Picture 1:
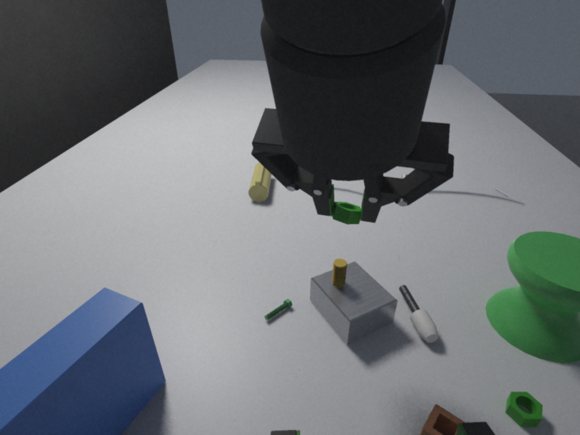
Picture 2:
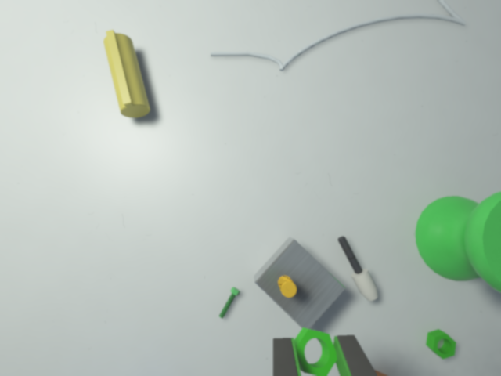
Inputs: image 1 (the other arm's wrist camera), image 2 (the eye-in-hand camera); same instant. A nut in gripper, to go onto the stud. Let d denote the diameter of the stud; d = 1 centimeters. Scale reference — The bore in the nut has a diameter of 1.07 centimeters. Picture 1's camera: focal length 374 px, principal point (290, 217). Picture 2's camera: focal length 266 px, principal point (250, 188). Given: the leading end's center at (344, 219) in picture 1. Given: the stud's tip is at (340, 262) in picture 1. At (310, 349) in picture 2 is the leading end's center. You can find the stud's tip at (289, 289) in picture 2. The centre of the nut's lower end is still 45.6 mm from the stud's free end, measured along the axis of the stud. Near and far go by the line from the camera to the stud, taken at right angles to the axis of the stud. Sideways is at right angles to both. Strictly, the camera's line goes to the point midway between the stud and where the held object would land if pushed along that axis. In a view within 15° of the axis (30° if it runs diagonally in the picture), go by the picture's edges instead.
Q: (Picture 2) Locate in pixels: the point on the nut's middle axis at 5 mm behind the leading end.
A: (314, 351)

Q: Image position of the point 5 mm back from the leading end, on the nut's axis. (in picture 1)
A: (346, 211)

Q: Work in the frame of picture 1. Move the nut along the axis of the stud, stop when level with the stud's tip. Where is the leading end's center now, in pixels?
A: (339, 276)

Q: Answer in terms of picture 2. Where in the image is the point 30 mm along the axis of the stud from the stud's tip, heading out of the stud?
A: (298, 305)

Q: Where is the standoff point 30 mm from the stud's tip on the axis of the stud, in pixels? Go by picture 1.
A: (343, 227)

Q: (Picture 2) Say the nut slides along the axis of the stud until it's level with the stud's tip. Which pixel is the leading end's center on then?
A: (293, 313)

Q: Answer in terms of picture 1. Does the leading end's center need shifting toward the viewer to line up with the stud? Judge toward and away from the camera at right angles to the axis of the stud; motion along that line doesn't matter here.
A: no

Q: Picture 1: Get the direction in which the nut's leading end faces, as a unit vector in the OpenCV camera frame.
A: [-0.20, 0.93, 0.32]

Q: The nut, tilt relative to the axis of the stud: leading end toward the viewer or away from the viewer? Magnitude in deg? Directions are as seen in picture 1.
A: toward, 15°
